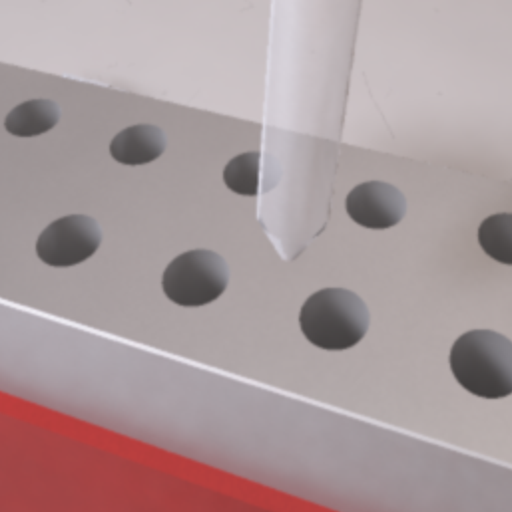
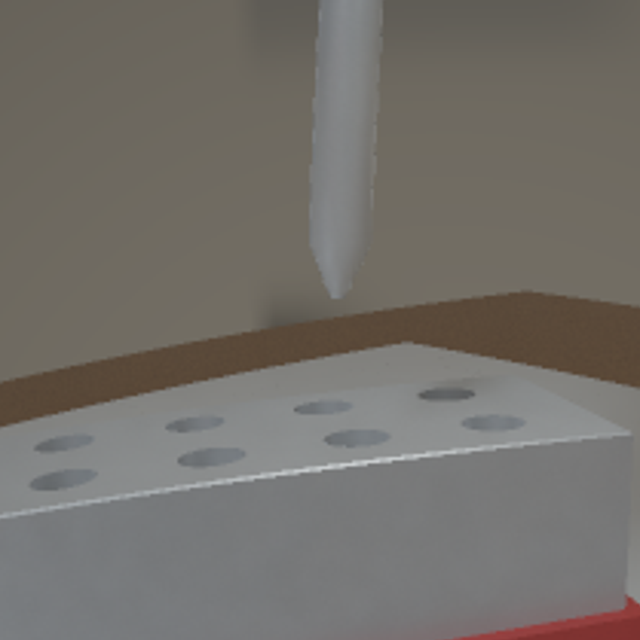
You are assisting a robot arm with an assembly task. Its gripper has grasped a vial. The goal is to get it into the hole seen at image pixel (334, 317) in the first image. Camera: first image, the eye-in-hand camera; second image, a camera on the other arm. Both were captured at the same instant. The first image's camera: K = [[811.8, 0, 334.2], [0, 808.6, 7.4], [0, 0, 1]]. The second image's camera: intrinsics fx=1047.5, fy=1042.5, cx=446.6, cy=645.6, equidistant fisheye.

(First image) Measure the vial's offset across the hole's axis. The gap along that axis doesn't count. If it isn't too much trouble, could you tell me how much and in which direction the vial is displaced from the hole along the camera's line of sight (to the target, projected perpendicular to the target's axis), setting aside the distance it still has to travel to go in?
6.2 mm toward the camera

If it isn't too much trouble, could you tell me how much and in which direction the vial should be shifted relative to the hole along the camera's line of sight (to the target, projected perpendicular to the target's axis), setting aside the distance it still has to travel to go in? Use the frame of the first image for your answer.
6.2 mm away from the camera

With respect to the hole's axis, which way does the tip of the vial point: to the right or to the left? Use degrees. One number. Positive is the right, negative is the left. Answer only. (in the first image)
-6

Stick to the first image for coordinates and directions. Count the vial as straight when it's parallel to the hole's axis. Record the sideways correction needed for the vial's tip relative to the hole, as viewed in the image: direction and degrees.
Right, 6°

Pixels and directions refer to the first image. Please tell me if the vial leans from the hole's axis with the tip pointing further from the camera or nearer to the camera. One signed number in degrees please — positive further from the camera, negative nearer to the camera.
-1

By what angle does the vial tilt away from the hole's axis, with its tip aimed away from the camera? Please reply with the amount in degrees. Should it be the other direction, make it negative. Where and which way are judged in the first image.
-1
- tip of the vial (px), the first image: [288, 253]
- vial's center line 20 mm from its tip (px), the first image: [300, 147]
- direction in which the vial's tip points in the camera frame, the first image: [-0.10, 0.81, 0.58]
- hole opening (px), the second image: [356, 438]
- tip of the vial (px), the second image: [337, 297]
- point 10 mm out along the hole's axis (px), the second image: [353, 379]
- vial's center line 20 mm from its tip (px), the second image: [343, 167]
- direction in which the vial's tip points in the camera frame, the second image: [-0.05, 0.92, 0.38]
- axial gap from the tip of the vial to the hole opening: 24.7 mm
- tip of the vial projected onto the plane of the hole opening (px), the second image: [346, 452]
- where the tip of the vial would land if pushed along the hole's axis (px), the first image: [294, 355]
